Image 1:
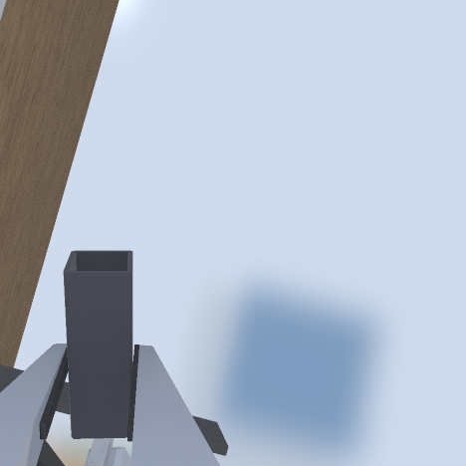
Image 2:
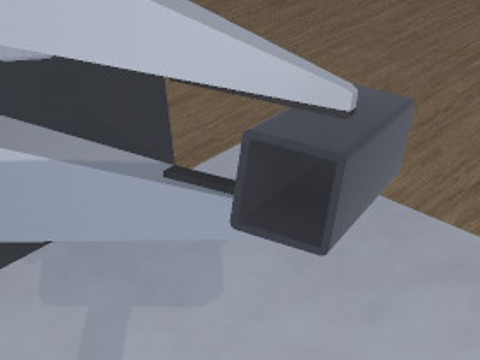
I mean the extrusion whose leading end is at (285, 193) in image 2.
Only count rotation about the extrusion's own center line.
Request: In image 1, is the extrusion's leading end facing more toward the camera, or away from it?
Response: away
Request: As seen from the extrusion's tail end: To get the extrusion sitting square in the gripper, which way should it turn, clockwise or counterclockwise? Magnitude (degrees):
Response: clockwise, 2°
